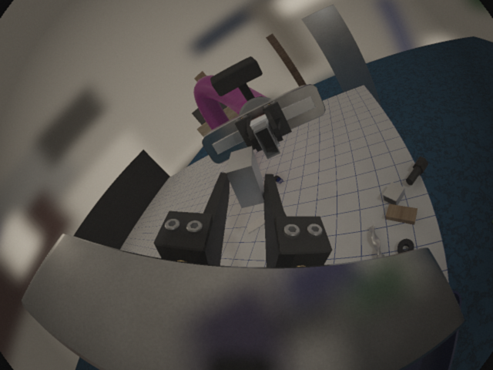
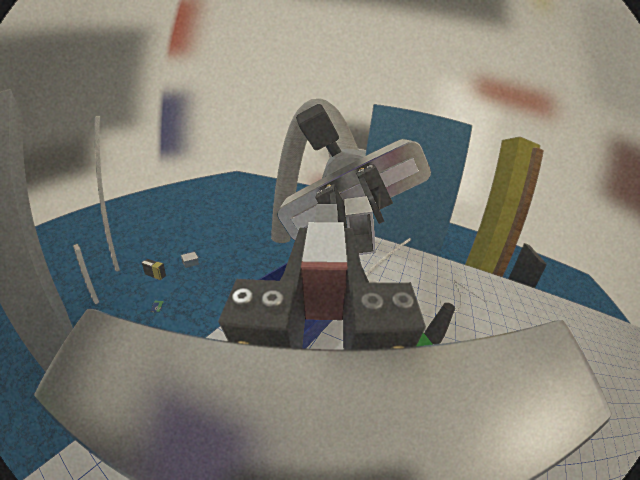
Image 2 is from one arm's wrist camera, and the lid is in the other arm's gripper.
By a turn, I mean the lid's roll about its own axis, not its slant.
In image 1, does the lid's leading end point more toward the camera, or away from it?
away

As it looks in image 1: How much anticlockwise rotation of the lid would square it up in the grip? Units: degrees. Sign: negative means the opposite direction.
-19.6

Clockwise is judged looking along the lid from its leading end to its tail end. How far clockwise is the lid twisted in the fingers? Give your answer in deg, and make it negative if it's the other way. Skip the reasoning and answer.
19.6

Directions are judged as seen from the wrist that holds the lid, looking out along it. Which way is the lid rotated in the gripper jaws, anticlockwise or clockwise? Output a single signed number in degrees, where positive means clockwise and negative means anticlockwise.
-19.6

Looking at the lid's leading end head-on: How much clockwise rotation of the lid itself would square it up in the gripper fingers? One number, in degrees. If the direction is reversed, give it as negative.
-19.6

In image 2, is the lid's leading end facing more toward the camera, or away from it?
toward
